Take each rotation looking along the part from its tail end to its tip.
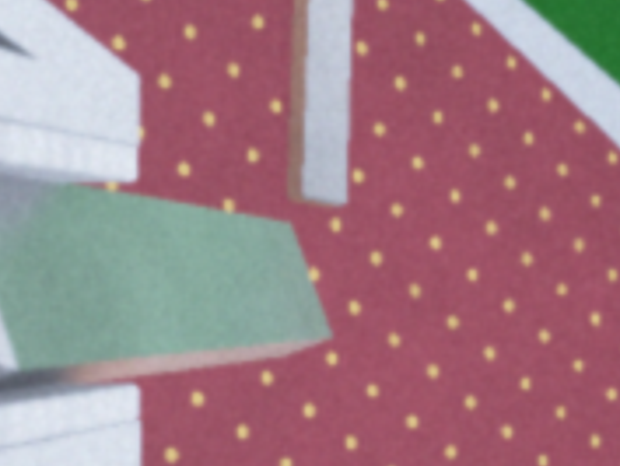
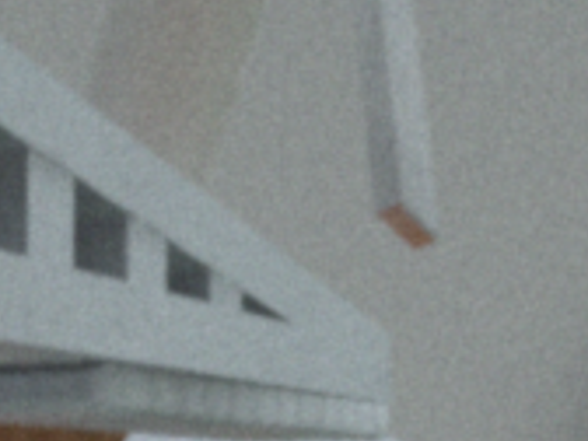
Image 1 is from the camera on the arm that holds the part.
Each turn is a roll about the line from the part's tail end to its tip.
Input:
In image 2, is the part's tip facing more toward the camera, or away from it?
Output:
Toward
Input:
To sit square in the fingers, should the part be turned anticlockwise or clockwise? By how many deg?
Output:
20° clockwise
